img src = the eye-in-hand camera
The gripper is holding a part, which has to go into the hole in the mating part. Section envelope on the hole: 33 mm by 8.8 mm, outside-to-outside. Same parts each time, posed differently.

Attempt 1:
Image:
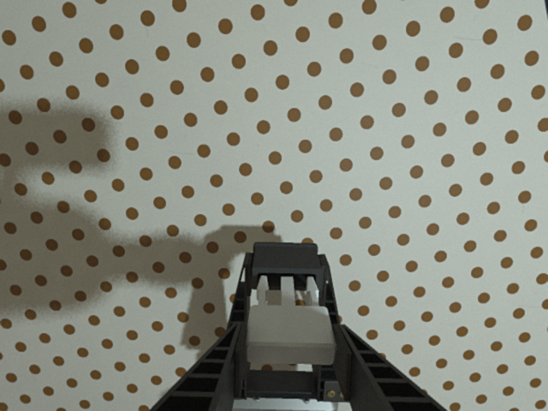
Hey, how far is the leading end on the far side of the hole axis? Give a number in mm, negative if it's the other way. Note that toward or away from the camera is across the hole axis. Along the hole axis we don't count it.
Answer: 0.0

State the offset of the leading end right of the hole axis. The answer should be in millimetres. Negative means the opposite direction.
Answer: 0.0

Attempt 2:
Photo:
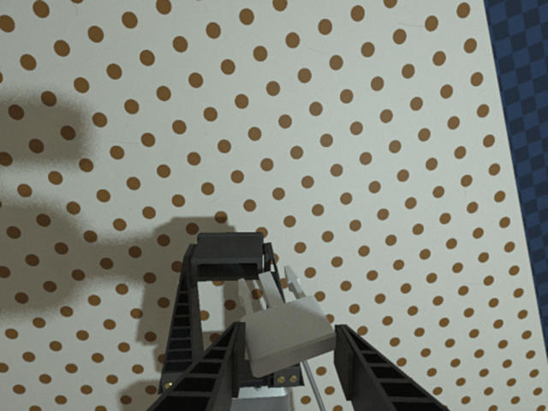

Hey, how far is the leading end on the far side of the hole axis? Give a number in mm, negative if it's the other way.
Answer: 0.9

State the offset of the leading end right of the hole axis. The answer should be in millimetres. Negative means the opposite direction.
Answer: 20.3

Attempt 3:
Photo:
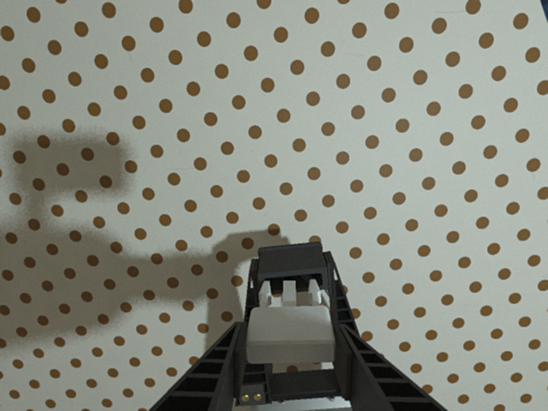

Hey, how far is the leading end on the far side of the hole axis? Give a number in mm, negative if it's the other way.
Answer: 1.1

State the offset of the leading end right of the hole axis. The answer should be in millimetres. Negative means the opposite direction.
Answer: -2.1

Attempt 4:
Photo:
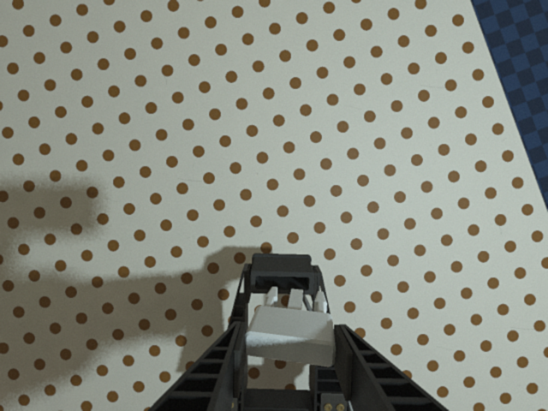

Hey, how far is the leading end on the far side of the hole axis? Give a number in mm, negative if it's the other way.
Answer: 1.4

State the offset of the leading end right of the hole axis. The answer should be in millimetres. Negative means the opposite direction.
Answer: 7.8

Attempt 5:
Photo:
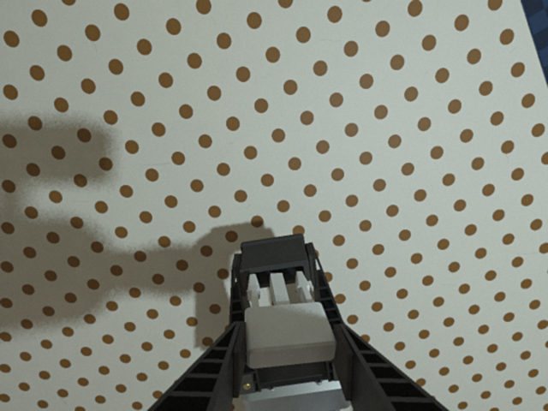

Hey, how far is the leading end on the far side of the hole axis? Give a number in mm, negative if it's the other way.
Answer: -2.1

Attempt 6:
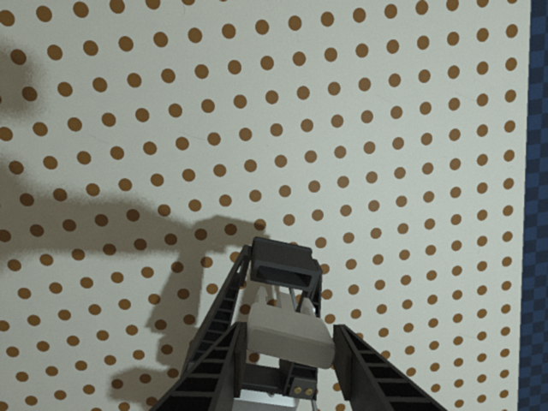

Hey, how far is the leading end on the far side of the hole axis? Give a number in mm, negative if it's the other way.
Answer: 6.5

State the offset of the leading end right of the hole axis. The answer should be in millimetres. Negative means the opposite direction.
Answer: -2.5

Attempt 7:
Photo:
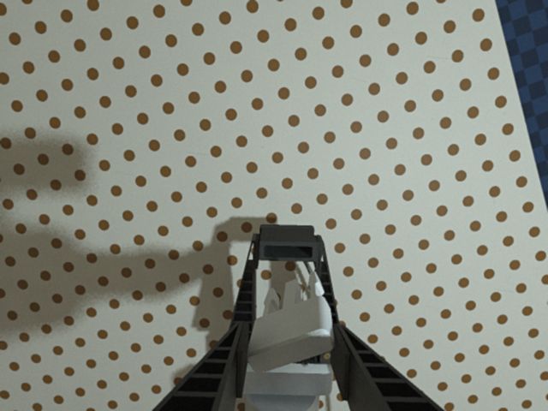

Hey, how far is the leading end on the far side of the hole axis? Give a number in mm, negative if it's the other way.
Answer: 3.4

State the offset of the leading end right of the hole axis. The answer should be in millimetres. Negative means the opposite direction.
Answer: 1.6

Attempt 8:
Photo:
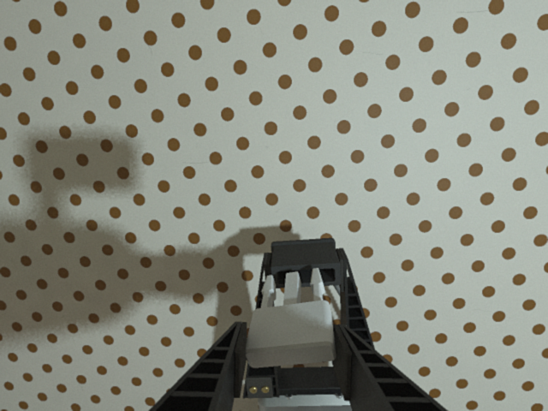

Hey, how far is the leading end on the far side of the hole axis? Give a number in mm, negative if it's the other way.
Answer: -3.0

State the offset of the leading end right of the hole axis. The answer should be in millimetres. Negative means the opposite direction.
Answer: -6.8
